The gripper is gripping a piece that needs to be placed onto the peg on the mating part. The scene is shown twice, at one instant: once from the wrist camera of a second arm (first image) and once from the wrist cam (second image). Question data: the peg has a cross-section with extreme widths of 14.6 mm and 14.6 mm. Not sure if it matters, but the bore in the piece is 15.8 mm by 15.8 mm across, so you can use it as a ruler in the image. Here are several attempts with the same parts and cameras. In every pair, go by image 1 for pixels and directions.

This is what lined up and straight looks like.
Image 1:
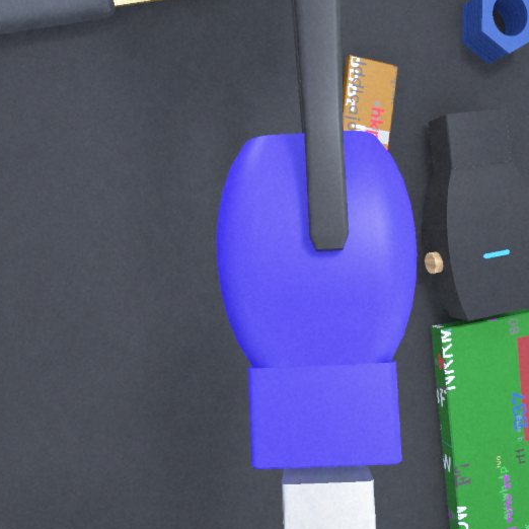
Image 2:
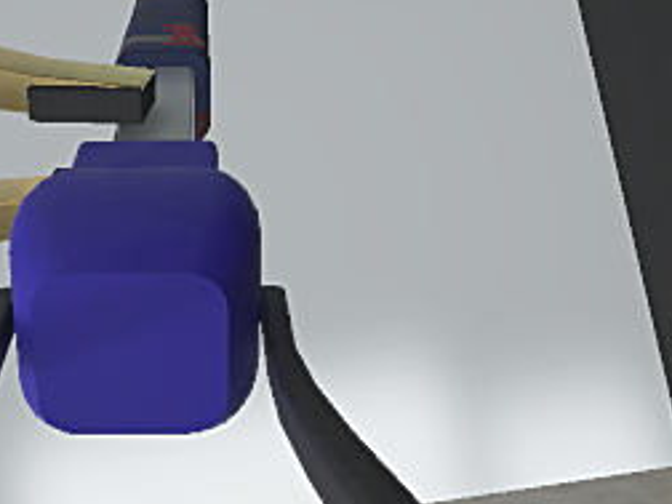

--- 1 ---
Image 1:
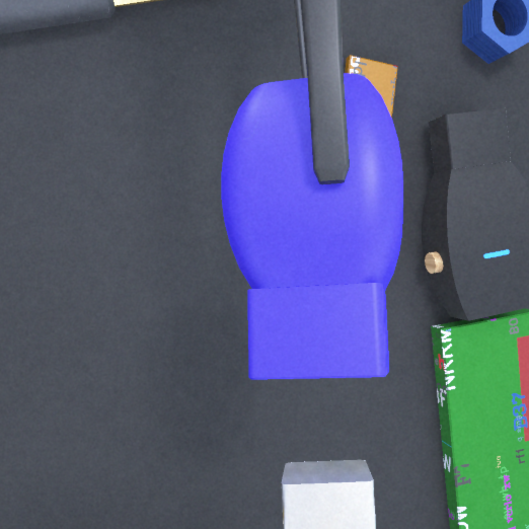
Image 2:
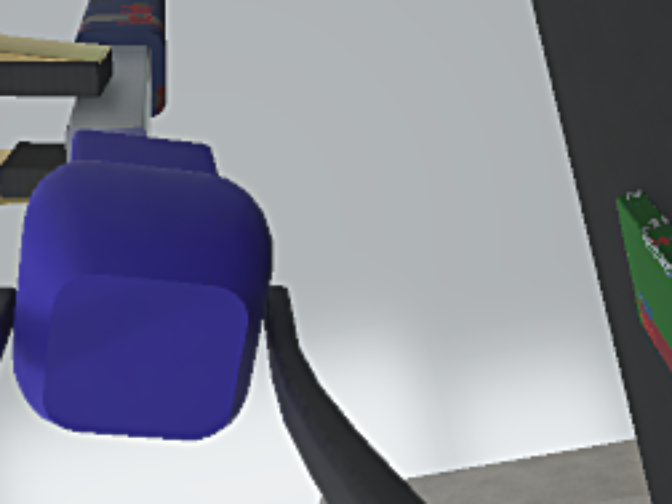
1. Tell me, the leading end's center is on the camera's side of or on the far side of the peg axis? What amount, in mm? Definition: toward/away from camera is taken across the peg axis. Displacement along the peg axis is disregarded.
Far side, 5.4 mm

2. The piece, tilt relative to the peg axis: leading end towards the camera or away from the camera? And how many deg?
Towards, 2°

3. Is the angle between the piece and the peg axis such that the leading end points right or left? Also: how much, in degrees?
Left, 1°

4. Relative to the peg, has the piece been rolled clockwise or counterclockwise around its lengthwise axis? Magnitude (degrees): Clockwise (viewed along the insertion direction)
Clockwise, 9°

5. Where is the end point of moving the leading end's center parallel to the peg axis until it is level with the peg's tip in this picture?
(329, 463)

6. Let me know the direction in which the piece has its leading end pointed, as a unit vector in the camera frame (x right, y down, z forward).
[0.03, 0.99, -0.13]

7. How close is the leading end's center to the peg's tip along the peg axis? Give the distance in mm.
15.7 mm

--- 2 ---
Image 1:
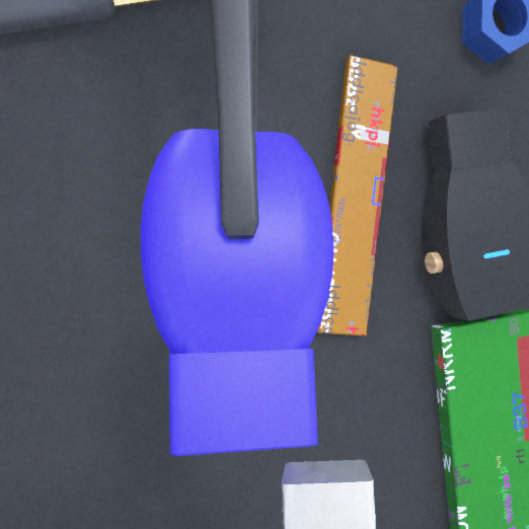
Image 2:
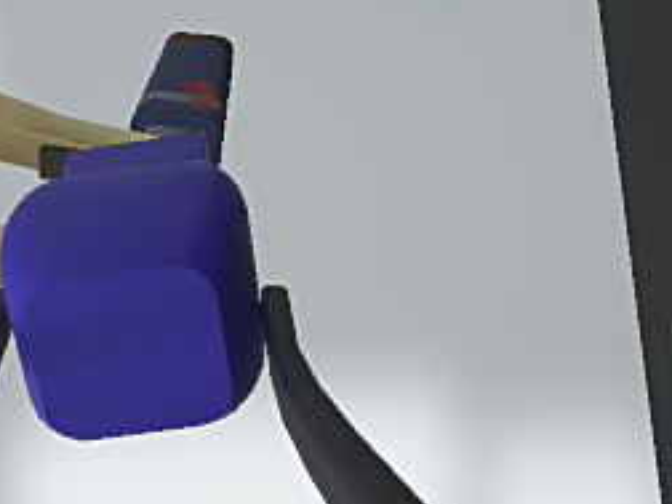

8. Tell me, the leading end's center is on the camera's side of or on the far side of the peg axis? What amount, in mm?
Far side, 1.5 mm

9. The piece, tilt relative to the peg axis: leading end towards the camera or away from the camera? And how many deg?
Towards, 3°

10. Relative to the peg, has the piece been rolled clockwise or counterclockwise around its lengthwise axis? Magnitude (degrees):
Counterclockwise, 13°

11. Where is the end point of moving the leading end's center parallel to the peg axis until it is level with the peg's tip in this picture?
(241, 473)

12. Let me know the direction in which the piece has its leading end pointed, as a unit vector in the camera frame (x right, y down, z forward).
[0.04, 0.99, -0.15]

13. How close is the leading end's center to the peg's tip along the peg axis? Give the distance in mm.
5.4 mm

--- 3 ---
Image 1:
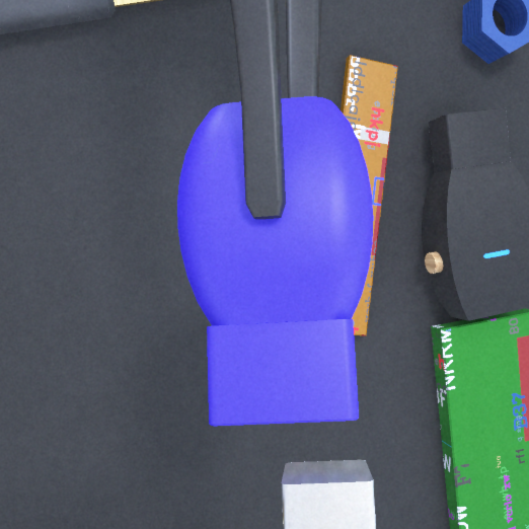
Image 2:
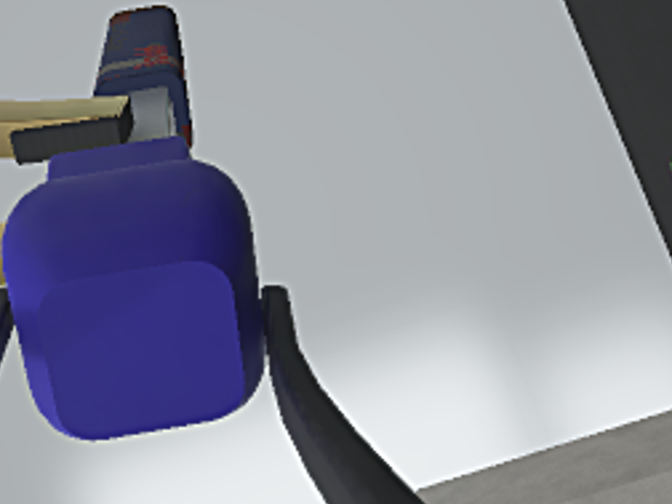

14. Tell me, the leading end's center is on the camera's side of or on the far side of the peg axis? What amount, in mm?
Camera's side, 0.9 mm

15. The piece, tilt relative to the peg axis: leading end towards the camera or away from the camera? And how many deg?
Towards, 4°

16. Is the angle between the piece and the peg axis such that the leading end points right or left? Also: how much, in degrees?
0°

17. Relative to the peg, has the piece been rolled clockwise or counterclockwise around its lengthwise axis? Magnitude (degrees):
Clockwise, 2°

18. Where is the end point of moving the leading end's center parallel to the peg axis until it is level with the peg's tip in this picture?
(291, 474)

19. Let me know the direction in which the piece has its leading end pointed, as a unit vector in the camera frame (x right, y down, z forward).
[0.05, 0.99, -0.15]

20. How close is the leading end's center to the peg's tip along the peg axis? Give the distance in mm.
9.6 mm
